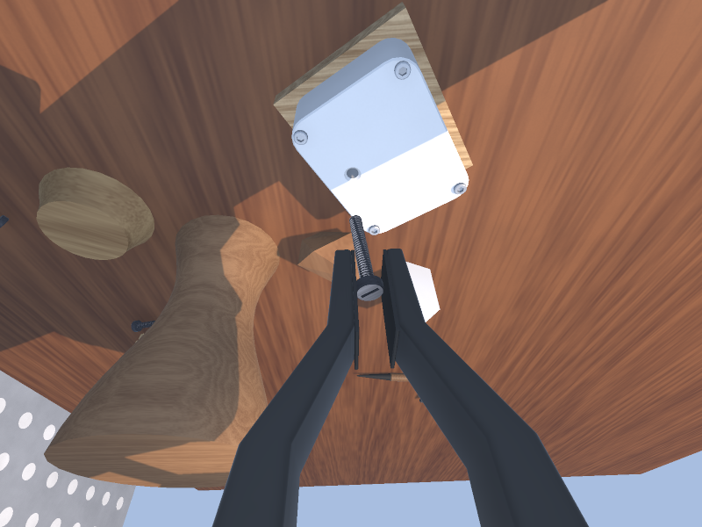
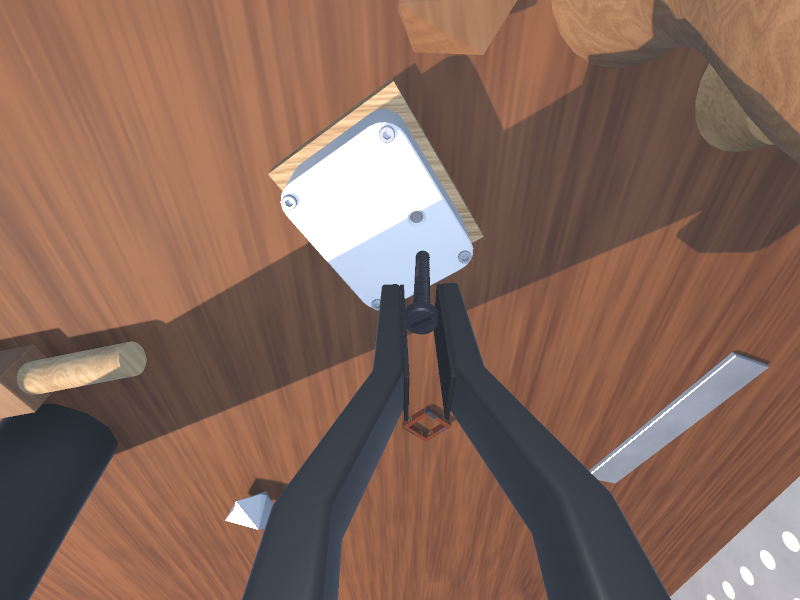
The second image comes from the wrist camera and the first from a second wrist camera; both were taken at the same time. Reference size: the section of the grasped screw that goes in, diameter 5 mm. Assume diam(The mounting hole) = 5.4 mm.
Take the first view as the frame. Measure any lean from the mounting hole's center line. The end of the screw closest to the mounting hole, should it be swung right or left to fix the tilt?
It should be swung right.
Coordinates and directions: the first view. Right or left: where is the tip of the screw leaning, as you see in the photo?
left
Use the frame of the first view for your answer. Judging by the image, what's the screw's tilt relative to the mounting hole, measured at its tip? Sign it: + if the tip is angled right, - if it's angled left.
-5.1°
